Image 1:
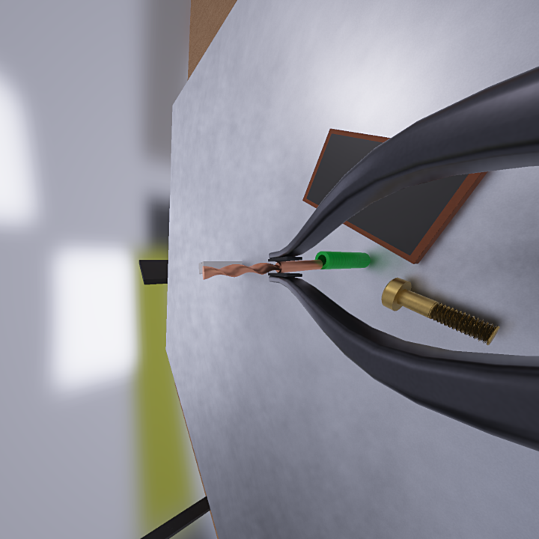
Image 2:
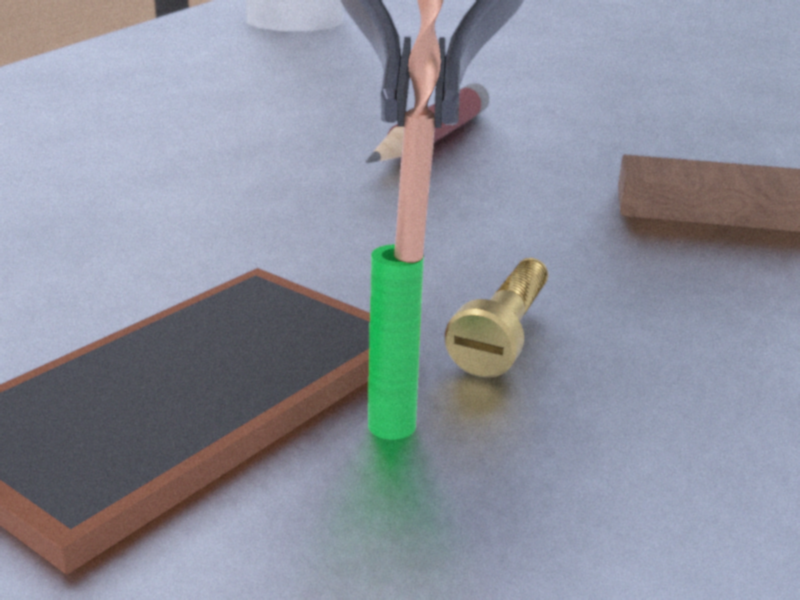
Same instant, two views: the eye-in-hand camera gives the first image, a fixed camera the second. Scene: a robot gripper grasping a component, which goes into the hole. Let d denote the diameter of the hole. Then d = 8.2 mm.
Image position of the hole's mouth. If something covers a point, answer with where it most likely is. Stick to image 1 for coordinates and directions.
x=321, y=260

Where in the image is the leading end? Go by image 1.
x=319, y=264

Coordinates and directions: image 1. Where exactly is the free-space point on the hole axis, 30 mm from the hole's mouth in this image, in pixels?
x=289, y=260

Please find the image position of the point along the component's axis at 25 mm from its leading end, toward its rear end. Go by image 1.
x=293, y=266

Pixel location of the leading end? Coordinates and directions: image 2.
x=408, y=257

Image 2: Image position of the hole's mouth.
x=397, y=254

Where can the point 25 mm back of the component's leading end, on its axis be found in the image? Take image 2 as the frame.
x=416, y=163

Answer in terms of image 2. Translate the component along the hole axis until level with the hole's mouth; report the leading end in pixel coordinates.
x=408, y=258

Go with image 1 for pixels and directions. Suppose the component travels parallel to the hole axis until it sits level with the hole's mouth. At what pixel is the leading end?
x=319, y=264

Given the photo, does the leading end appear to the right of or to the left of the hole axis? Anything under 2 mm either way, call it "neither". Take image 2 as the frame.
Right

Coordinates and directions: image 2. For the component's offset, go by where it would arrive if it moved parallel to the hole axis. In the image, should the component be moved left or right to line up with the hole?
Left

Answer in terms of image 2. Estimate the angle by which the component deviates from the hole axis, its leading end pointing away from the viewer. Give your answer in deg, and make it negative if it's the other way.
1

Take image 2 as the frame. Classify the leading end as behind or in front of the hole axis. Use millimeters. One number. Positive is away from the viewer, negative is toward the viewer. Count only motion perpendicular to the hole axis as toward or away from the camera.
-2

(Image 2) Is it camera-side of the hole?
Yes.

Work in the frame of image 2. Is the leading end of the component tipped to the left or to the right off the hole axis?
Left

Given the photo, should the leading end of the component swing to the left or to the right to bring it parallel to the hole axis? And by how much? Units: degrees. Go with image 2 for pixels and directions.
2 degrees right

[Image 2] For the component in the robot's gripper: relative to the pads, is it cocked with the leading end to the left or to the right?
Left
